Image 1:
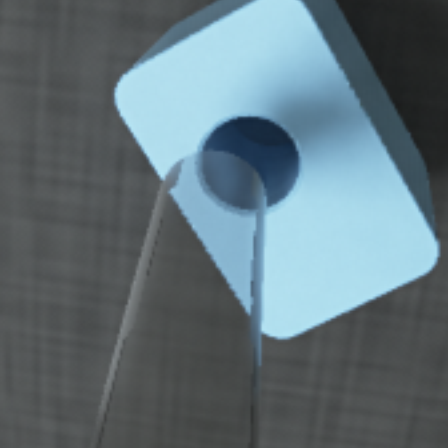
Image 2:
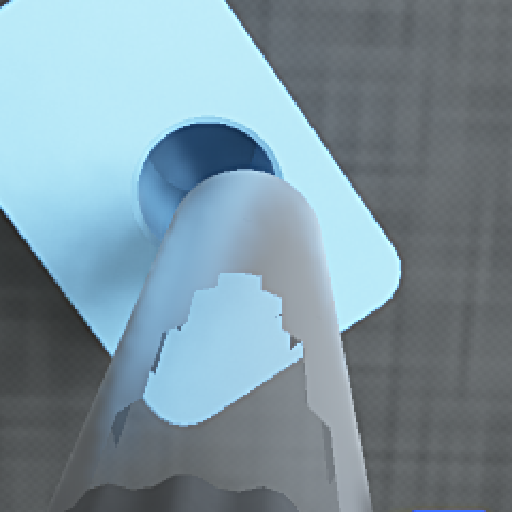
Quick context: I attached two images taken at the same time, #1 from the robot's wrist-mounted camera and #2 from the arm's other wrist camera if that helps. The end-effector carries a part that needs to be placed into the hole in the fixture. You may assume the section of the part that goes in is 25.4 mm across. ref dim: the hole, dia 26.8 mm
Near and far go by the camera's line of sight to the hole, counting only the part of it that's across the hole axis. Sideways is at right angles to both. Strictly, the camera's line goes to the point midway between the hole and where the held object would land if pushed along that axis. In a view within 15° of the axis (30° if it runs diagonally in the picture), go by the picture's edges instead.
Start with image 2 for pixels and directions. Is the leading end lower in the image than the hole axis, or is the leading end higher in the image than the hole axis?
Lower
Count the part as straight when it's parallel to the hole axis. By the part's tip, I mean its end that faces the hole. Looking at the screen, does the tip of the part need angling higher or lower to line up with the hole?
Higher
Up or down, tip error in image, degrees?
Down 2°
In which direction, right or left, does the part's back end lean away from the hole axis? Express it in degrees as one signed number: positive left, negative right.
5
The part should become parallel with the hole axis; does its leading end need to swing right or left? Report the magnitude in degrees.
Left, 5°
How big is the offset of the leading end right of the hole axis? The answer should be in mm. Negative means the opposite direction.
5.3
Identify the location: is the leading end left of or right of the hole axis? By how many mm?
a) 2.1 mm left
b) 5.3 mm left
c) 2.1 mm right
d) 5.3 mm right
d
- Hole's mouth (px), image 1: [249, 165]
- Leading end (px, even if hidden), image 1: [212, 198]
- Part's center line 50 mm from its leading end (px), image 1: [196, 301]
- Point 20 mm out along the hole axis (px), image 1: [240, 191]
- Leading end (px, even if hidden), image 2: [244, 245]
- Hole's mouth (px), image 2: [207, 192]
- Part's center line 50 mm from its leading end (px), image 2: [234, 339]
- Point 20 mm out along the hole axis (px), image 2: [210, 217]
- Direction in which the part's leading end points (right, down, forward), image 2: [0.08, -0.14, 0.99]
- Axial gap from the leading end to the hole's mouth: 31.4 mm
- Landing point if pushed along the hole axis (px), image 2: [235, 201]
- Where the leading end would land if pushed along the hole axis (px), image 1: [230, 157]
